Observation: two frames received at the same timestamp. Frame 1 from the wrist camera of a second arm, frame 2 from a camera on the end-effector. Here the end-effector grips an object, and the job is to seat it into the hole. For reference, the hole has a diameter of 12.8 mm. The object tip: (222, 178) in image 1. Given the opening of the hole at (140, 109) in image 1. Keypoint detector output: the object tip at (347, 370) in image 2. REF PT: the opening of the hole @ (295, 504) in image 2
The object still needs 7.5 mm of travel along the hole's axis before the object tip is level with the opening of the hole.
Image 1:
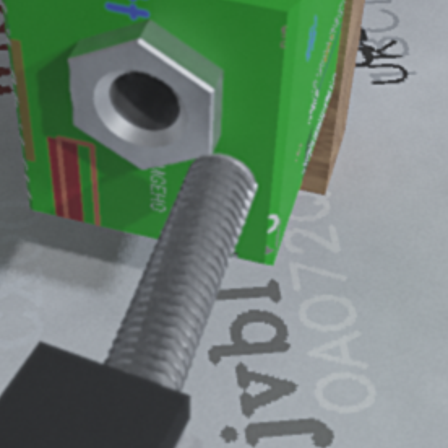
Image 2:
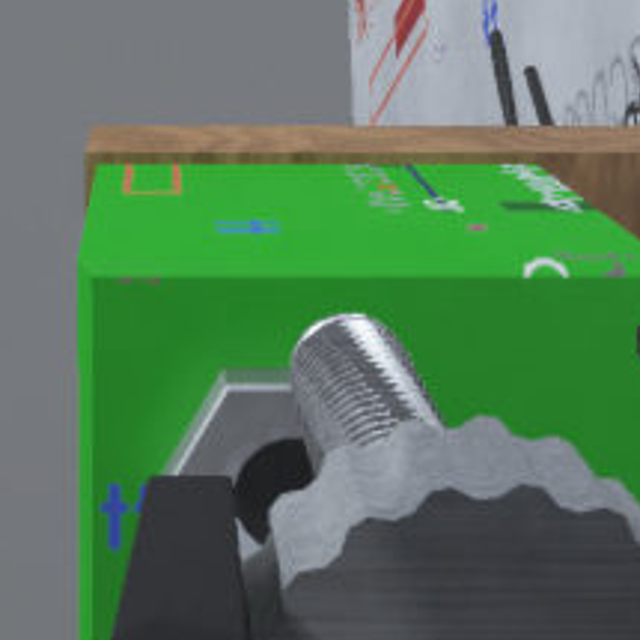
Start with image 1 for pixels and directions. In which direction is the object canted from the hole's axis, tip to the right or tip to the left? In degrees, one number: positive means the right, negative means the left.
0
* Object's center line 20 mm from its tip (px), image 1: (187, 266)
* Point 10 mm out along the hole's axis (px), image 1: (121, 148)
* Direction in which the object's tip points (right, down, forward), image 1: [0.27, -0.71, 0.65]
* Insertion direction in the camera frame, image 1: [0.27, -0.71, 0.65]
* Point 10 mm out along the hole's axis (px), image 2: (304, 544)
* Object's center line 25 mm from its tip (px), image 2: (385, 465)
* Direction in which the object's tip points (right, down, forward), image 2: [0.00, -0.10, 1.00]
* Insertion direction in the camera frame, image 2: [0.00, -0.10, 1.00]
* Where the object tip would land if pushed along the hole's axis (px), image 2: (338, 347)
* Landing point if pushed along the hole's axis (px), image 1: (234, 149)
